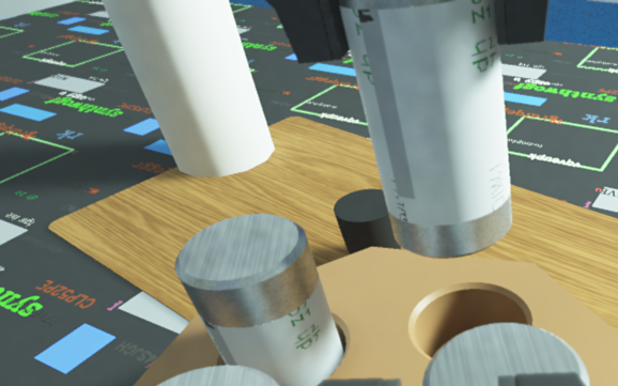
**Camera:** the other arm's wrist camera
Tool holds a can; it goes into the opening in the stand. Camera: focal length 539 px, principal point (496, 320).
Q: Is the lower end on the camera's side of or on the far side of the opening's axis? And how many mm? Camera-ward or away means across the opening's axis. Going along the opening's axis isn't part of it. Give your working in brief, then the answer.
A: Lower end at (453, 229), opening at (470, 321)
Gap along the axis ≈ 42.9 mm
Pushed straight in, it lands at (462, 321)
Its miss has a component of 0.7 px away from the camera
Scale that way ≈ 1.74 px/mm
Offset = 0.7 / 1.74 = 0.4 mm
Answer: far side, 0.4 mm
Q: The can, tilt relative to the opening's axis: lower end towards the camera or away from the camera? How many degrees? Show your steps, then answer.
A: If it were straight, the can would be seen about 57° from end-on
It's seen about 61° from end-on
Its rear end leans 61 - 57 = 4° away from the camera, so its lower end points towards the camera
Answer: towards, 4 deg
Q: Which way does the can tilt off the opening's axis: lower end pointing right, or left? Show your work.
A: Lower end at (453, 229)
50 mm back along its center line: (429, 72)
If it were straight, that would be at (439, 75)
The difference has a component of 9.5 px left
At about 3.62 px/mm, that's 9.5 / 3.62 = 2.6 mm
Its rear end leans asin(2.6 / 50) = 3° that way, so its lower end points right
Answer: right
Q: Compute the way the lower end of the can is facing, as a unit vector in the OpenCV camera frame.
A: [0.09, 0.77, 0.63]
